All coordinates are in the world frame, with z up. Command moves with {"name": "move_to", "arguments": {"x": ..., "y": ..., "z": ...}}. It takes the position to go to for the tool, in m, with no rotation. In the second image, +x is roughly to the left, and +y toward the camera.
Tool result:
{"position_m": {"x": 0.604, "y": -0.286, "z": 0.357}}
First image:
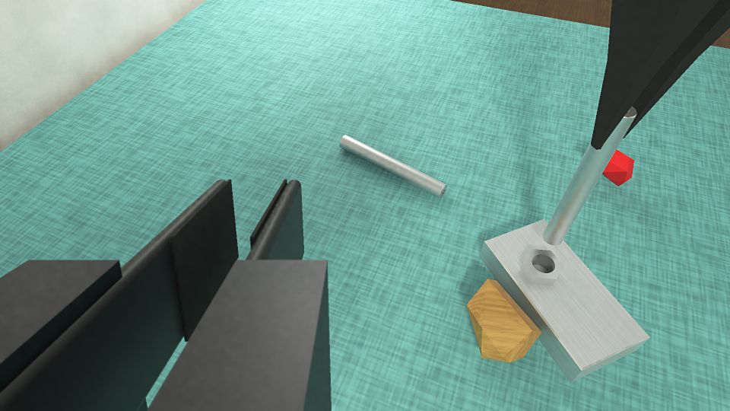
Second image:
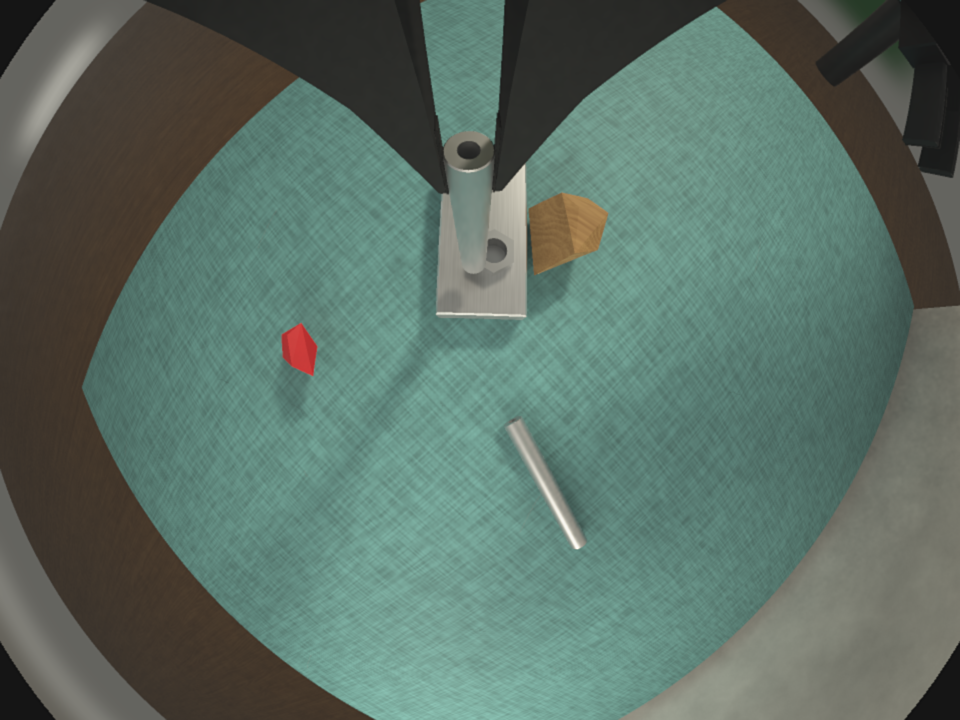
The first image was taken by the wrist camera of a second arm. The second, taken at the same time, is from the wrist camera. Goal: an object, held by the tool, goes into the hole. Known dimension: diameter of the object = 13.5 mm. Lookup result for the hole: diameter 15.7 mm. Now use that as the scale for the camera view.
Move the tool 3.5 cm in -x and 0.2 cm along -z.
{"name": "move_to", "arguments": {"x": 0.569, "y": -0.286, "z": 0.355}}
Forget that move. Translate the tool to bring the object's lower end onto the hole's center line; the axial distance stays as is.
{"name": "move_to", "arguments": {"x": 0.592, "y": -0.296, "z": 0.357}}
